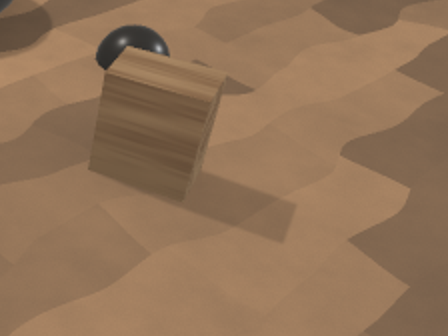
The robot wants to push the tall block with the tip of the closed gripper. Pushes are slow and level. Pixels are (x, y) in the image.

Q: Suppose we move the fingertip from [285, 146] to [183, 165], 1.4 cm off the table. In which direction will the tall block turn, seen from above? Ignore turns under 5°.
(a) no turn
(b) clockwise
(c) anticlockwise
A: b
